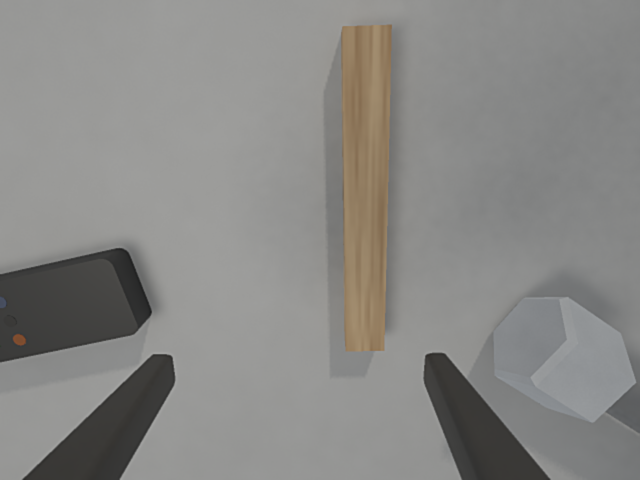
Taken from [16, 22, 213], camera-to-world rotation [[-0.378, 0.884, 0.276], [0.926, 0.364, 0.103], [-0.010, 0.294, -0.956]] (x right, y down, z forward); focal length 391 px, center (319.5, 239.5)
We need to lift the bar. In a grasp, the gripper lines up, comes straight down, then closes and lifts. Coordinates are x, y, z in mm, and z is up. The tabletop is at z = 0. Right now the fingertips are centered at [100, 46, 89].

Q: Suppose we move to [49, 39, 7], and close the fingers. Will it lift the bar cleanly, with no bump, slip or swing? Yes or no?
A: Yes

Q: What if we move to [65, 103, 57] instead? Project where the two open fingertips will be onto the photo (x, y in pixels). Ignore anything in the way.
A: [346, 302] and [557, 301]

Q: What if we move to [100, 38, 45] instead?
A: [191, 306] and [385, 305]

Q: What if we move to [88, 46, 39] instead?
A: [218, 286] and [410, 285]

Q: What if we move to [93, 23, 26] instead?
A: [178, 267] and [358, 266]

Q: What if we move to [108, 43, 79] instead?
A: [169, 366] and [400, 366]

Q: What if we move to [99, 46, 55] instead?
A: [202, 320] and [406, 319]

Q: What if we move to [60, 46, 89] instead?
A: [206, 275] and [477, 273]

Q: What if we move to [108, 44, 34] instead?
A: [205, 313] and [387, 312]
